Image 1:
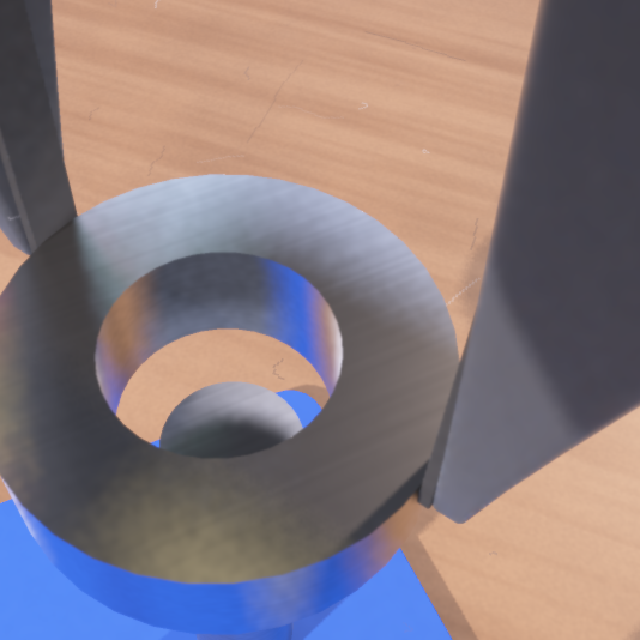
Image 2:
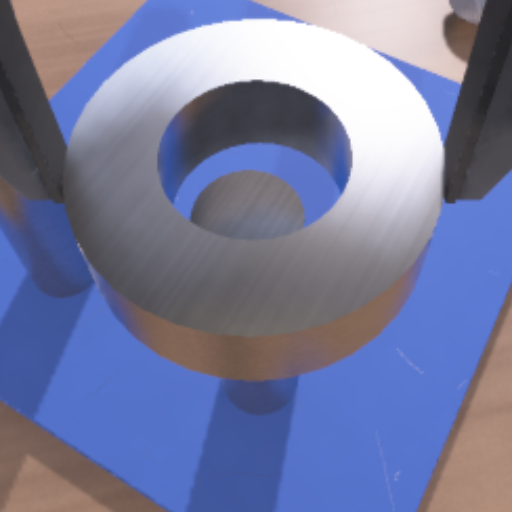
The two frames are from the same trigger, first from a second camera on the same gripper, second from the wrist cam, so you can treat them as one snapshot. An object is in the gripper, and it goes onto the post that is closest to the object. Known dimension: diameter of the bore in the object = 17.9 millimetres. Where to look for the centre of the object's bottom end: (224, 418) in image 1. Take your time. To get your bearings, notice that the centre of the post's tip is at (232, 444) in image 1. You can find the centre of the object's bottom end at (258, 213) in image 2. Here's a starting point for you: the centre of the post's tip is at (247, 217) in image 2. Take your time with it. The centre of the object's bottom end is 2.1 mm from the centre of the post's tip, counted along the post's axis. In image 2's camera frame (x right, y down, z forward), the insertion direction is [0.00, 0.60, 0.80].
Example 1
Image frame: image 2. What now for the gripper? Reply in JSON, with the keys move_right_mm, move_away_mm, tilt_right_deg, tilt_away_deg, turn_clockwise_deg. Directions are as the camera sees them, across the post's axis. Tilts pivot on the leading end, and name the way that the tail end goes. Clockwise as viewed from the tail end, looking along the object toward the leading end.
{"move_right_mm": -1.2, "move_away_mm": 0.8, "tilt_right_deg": 0, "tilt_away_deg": 0, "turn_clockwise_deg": 0}

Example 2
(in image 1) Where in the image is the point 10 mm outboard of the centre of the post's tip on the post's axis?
(228, 381)

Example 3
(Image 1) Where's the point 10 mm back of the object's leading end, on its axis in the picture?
(219, 351)

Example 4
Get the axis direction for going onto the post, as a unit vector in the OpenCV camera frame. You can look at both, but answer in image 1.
[0.00, 0.60, 0.80]

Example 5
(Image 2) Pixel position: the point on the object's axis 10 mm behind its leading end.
(255, 157)

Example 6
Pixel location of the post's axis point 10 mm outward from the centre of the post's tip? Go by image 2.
(243, 164)

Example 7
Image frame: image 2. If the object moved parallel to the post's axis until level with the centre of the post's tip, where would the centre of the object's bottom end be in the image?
(258, 223)

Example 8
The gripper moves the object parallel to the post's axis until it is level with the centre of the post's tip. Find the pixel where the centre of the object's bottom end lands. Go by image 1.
(225, 430)

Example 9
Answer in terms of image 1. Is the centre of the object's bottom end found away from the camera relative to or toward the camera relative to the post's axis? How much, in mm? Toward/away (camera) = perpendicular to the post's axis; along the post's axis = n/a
Away, 1.3 mm

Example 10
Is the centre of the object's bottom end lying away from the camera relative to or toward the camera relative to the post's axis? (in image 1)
Away

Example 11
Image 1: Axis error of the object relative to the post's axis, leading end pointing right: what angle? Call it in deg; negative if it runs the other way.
0

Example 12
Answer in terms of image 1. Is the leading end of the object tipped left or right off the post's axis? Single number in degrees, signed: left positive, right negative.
0
